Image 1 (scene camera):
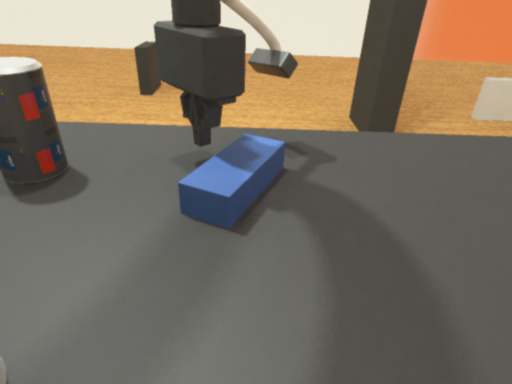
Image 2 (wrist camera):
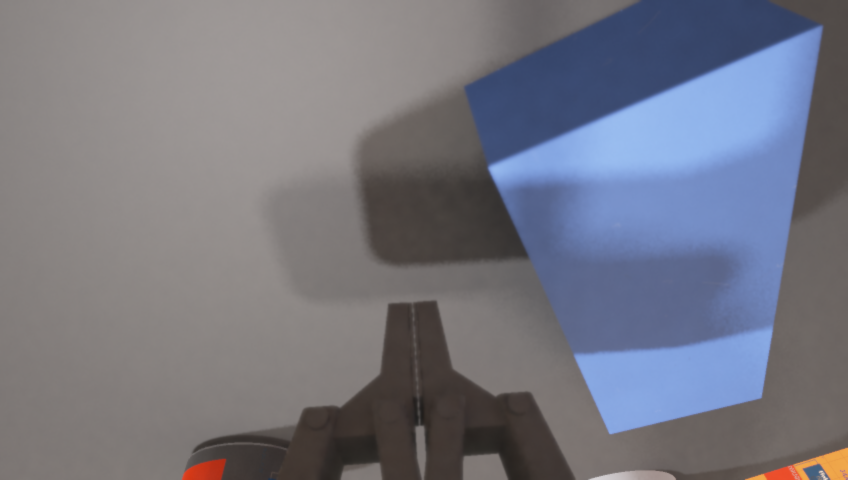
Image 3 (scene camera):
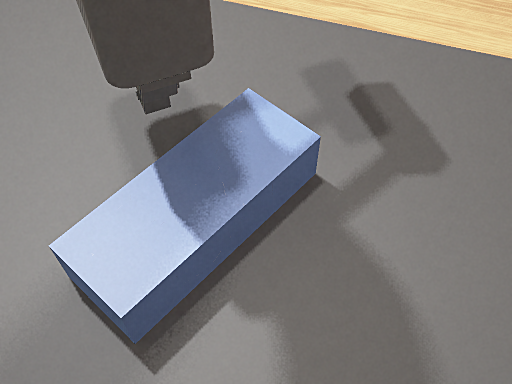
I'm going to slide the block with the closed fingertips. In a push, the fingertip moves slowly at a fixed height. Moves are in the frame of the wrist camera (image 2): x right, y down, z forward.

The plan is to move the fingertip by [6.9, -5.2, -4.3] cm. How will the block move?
It slides, and turns clockwise by about 40° (seen from above).
